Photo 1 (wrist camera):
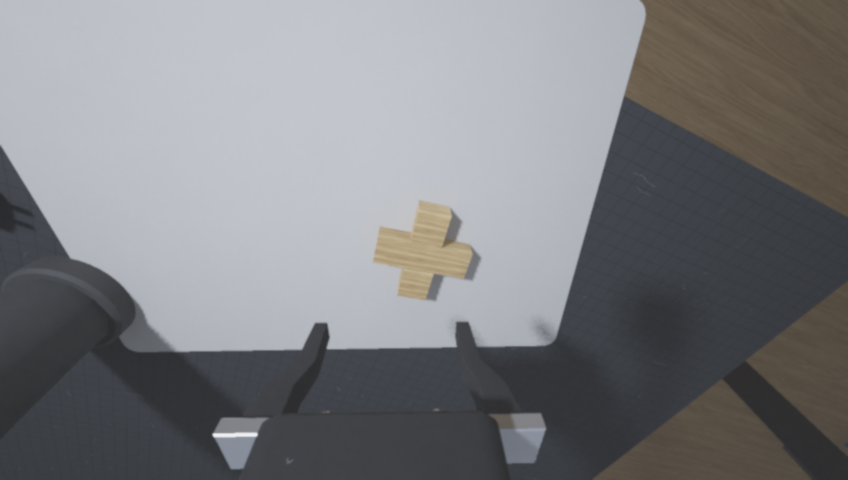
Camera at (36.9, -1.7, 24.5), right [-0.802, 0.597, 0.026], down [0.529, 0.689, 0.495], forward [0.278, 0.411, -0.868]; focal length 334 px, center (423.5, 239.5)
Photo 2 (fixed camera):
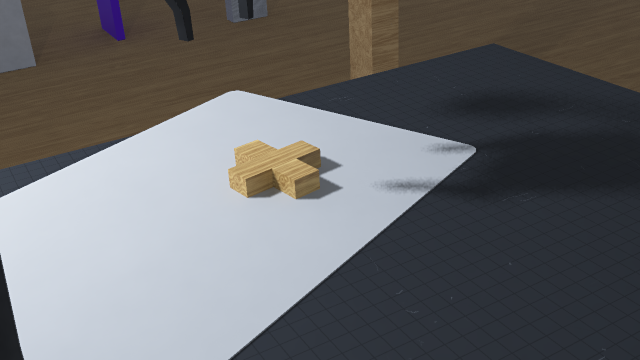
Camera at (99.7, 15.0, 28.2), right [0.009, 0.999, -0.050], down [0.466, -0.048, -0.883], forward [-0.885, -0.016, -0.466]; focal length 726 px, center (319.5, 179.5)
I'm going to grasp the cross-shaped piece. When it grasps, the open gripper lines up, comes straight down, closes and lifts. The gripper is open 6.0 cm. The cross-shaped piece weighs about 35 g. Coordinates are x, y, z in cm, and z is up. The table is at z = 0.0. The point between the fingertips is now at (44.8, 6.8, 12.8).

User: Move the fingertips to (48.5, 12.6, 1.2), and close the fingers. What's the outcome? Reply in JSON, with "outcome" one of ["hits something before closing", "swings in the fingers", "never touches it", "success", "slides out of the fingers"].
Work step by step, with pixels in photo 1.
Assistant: Open fingertips: (374, 290) and (442, 290)
Their height above the table: 1.2 cm
Way in: clear.
The fingers overlap it by 0.5 cm from their tips.
Width at the pads: 2.6 cm
Once gripped, the pads press on it about 10° from head-on.
Weight: about 35 g
Center of mass: (422, 252), 3.8 cm horizontally from the middle of where it's gripped
The pads can hold that.
Answer: {"outcome": "success"}

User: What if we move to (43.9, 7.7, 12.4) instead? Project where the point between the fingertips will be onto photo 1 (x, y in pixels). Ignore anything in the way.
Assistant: (417, 325)

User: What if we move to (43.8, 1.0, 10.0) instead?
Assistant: (332, 204)
